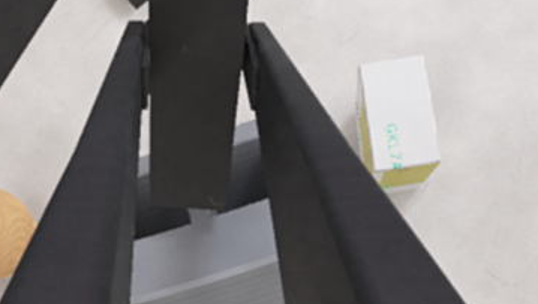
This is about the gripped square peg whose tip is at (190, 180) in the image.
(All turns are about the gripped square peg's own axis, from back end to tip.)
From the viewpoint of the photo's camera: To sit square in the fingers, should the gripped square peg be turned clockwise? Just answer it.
no
